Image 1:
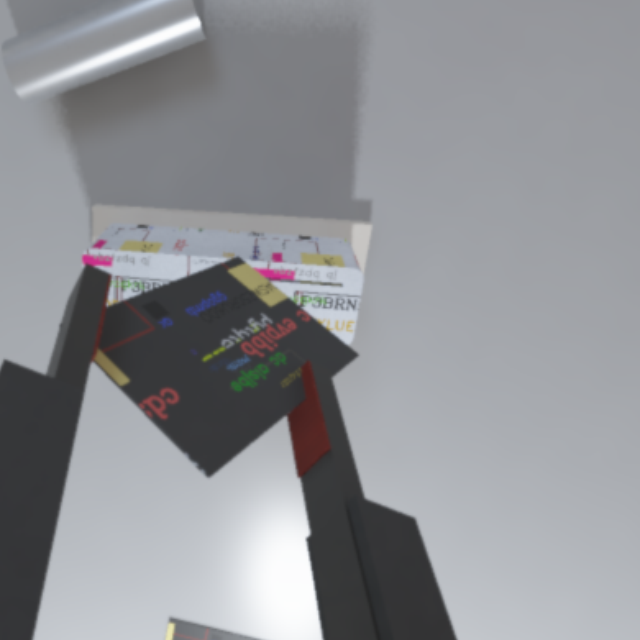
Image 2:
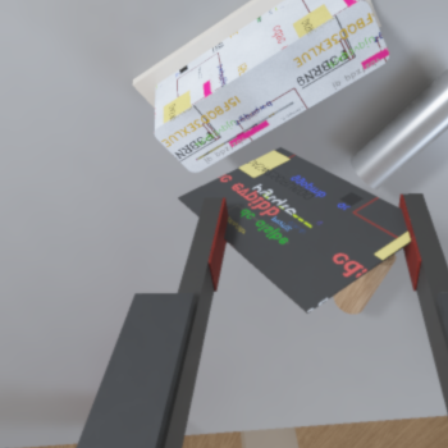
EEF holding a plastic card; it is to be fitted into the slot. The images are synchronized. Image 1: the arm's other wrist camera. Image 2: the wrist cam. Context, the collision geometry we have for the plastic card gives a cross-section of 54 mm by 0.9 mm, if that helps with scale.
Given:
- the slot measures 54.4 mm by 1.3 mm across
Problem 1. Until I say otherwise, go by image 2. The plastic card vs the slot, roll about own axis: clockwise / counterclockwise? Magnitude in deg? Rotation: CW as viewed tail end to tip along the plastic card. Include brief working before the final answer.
Across its tip, its midline runs from (180, 196) to (278, 148)
Matched to the slot, that would run from (192, 214) to (270, 129)
So it's rolled about 25° clockwise
=> 25° clockwise

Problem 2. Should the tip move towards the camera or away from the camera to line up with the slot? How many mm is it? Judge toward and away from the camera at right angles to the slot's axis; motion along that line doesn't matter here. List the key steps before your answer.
Image 2: tip at (231, 171), slot at (243, 132)
Image 1: tip at (295, 303), slot at (269, 279)
Let g be the gap along the axis, d the offset away from image 2's camera, and s the offset to the right in image 2
s ≈ -8.4 mm
In image 2 it looks 15.8 mm out along the axis: 0.58 g + 0.81 d + 0.03 s = 15.8
In image 1 it looks 8.3 mm out along the axis: 0.34 g - 0.82 d - 0.45 s = 8.3
Solving: g = 22.4 mm, d = 3.8 mm
=> 3.8 mm towards

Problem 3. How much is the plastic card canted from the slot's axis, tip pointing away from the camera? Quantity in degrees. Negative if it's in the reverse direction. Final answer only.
12

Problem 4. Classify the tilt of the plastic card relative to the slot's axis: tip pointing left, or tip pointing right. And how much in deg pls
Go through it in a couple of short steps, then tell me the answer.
Tip at (231, 171)
50 mm back along its center line: (302, 218)
If it were straight, that would be at (246, 259)
The difference has a component of 62.5 px right
At about 2.74 px/mm, that's 62.5 / 2.74 = 22.8 mm
Its tail end leans asin(22.8 / 50) = 27° that way, so its tip points left
=> 27° left

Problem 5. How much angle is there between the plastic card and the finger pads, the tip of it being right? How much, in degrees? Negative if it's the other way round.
-39
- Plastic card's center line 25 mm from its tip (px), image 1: (258, 324)
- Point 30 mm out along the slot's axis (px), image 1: (268, 309)
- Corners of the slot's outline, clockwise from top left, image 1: (200, 272), (341, 283), (340, 286), (200, 275)
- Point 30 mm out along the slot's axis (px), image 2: (251, 173)
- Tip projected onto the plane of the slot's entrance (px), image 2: (226, 141)
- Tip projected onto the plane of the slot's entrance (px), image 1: (294, 281)
